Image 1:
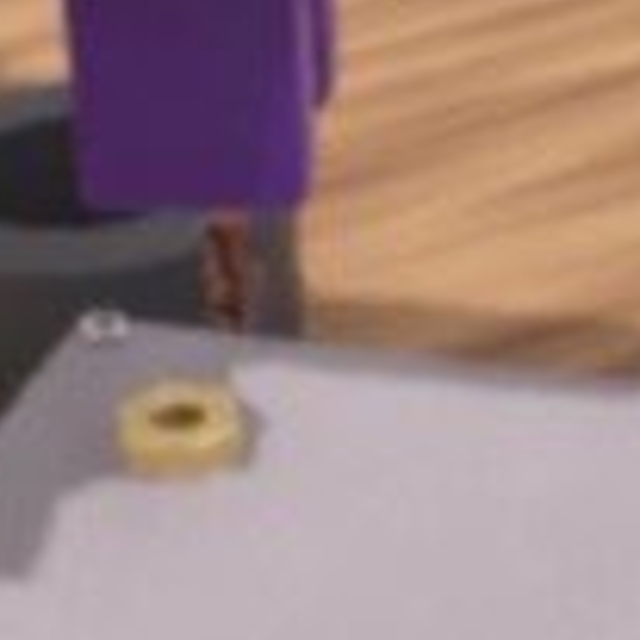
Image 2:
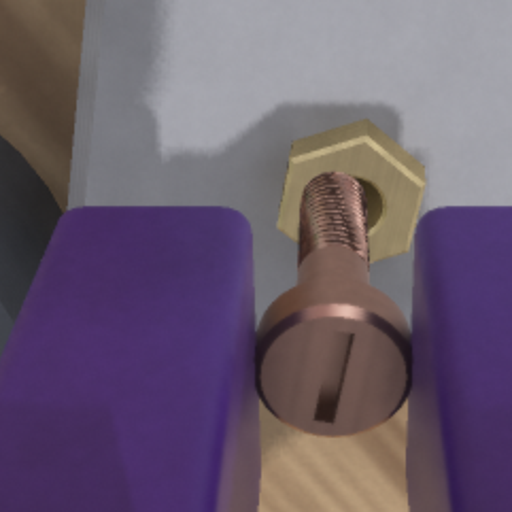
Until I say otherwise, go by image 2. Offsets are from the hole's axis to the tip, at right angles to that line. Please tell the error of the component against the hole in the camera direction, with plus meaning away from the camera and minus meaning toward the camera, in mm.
-6.1 mm

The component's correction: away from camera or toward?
Away from the camera.

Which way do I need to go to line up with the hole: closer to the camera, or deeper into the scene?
Deeper into the scene.

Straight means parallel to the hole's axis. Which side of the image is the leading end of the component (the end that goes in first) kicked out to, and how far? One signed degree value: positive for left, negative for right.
2°

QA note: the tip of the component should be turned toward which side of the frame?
Right

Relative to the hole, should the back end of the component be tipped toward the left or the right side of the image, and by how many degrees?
Toward the left side, 2 degrees

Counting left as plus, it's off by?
1.4 mm

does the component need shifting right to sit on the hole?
yes
